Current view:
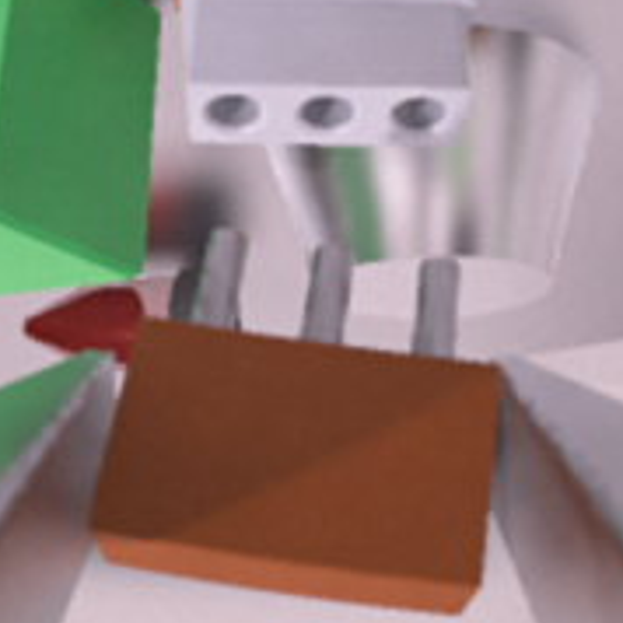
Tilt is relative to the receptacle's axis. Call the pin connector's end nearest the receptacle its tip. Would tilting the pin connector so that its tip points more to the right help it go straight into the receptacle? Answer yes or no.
no
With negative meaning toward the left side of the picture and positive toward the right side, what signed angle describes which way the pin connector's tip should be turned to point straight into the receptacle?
-8°
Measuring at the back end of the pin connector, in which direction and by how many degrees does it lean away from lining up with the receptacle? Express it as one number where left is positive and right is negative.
+8°
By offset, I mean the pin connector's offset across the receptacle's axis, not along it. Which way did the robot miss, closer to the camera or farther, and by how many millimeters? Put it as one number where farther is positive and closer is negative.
-4.6 mm
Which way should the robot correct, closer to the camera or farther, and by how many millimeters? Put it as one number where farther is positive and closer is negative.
+4.6 mm
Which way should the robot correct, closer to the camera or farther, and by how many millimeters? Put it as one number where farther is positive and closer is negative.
+4.6 mm
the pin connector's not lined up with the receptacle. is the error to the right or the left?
to the right
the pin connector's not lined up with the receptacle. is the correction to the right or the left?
to the left
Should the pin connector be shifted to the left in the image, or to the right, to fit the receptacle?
It should be shifted to the left.
